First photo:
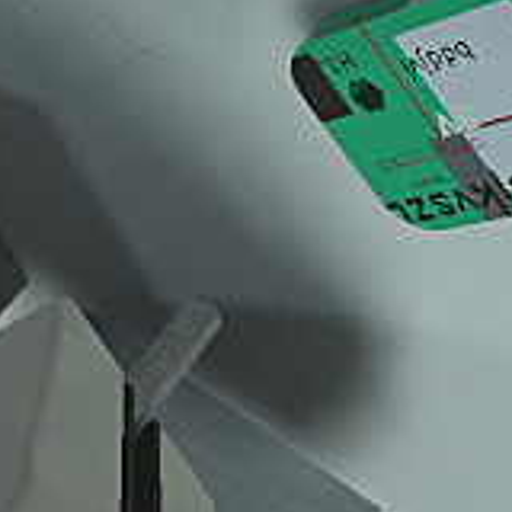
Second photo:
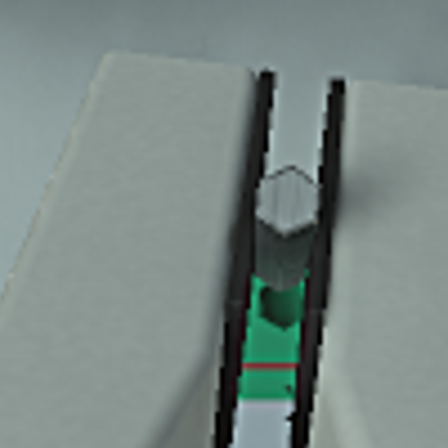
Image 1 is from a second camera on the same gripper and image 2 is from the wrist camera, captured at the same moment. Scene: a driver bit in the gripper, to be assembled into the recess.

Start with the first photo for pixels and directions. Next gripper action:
Twist the driver bit 7 degrees anticlockwise, as seen from its tail end. Then push it straight in.
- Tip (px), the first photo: (205, 310)
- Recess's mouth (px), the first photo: (365, 95)
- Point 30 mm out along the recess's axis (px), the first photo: (203, 304)
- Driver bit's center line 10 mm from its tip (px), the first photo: (140, 394)
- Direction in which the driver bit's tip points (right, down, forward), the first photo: [0.56, -0.54, 0.63]
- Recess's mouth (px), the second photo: (284, 302)
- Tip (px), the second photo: (281, 266)
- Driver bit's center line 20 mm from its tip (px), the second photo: (284, 233)
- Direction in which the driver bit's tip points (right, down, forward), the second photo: [-0.03, 0.11, 0.99]
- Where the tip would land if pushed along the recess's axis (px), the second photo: (277, 301)
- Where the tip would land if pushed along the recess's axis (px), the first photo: (368, 100)
